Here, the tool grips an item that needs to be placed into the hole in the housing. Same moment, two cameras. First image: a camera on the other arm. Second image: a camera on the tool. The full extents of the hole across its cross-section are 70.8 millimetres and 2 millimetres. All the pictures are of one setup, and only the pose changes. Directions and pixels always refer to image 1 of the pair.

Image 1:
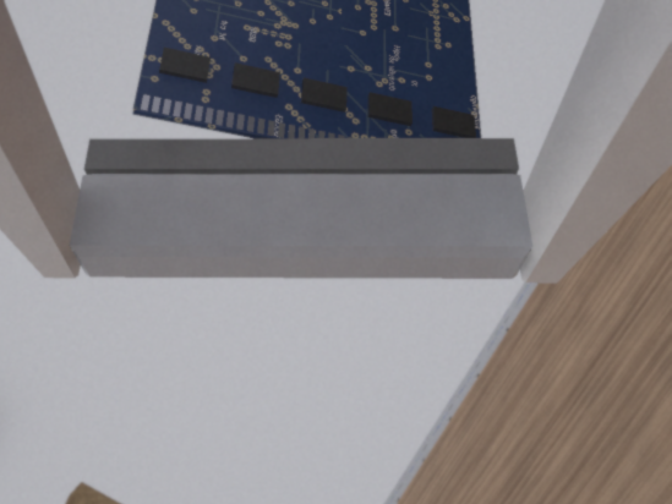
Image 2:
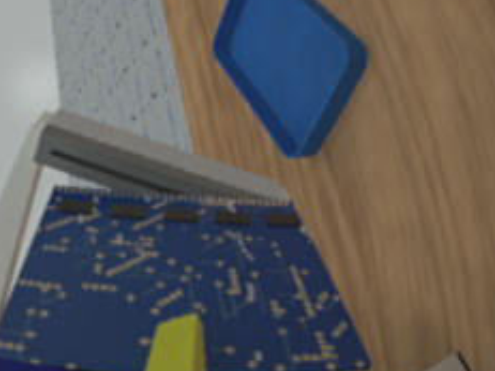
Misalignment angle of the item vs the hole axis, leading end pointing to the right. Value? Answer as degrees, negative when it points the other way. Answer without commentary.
-3

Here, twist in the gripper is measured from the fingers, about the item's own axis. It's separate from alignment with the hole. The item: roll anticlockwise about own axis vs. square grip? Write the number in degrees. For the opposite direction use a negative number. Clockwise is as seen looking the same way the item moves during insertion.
-29

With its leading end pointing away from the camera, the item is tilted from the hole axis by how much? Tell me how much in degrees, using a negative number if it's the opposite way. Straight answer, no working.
0

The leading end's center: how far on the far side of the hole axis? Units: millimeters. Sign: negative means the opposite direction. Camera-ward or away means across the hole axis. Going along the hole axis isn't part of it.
-0.1
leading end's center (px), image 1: (315, 149)
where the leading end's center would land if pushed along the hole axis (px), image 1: (315, 155)

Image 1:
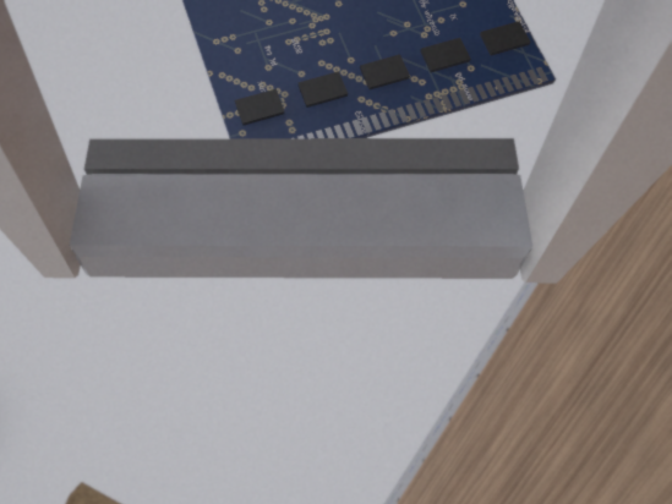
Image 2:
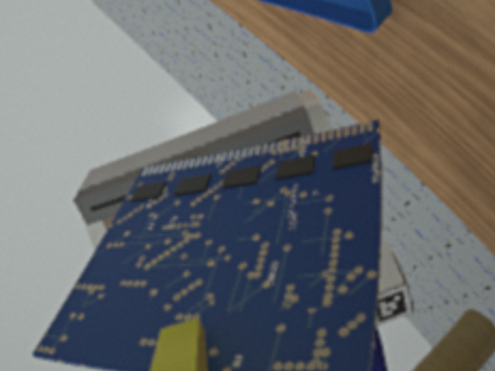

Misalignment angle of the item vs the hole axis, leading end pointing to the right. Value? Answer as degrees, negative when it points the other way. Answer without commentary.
+18

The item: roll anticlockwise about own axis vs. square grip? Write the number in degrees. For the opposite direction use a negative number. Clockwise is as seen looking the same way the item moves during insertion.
-1

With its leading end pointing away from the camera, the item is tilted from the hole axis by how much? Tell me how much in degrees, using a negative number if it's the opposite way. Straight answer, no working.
+11

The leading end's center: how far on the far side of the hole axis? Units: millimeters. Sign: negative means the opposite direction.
+8.8
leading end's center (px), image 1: (402, 126)
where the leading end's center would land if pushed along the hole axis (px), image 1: (406, 177)

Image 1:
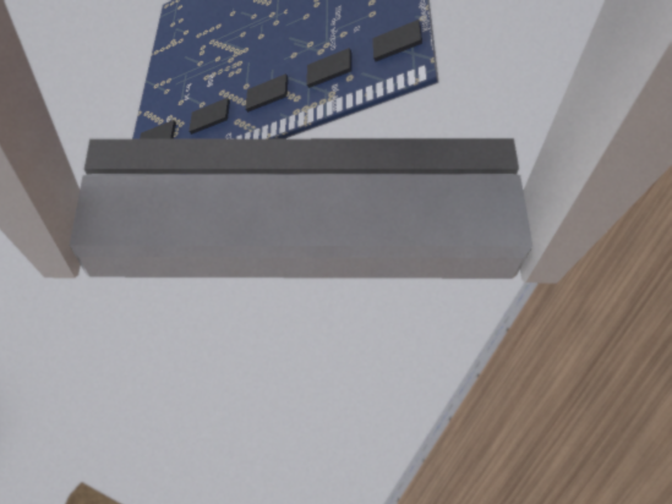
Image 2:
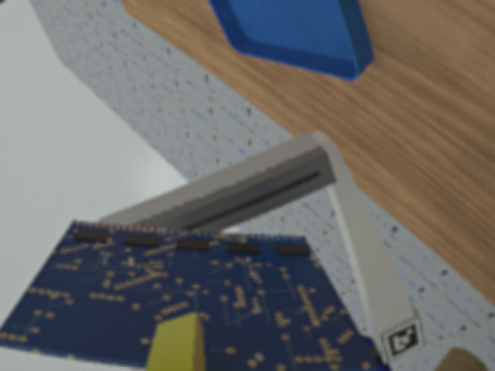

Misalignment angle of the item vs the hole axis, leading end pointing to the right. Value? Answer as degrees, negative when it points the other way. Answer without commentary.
-2

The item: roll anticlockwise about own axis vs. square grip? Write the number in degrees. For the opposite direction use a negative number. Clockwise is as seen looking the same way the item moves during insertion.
-28

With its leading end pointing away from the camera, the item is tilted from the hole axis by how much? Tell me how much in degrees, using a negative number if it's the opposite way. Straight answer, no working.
-5

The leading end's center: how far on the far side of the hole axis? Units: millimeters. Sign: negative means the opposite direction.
+0.3
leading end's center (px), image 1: (262, 144)
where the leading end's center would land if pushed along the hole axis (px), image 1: (262, 155)

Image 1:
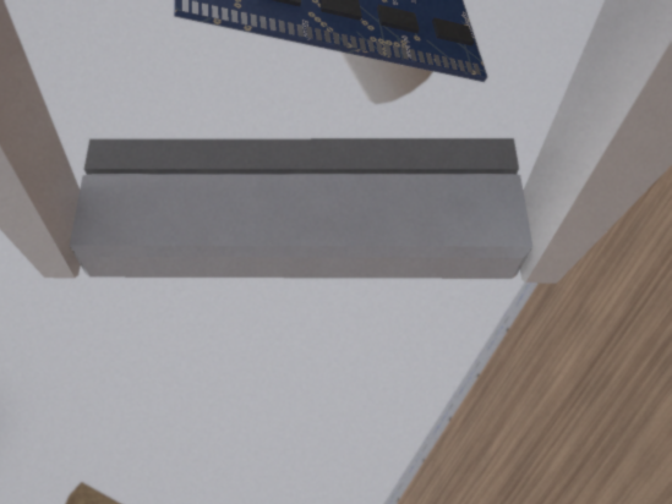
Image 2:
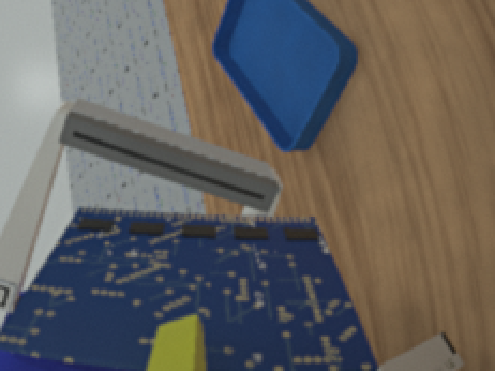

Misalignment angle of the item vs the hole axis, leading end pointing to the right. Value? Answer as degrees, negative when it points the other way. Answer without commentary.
+5

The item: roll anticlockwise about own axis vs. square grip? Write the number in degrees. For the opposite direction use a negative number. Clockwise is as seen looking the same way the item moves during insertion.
-25

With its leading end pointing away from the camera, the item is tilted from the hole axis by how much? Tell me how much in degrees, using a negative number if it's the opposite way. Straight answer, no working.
-3

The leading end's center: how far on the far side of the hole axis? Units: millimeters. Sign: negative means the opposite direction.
-0.5
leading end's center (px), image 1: (341, 49)
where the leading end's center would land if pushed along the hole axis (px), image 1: (344, 153)
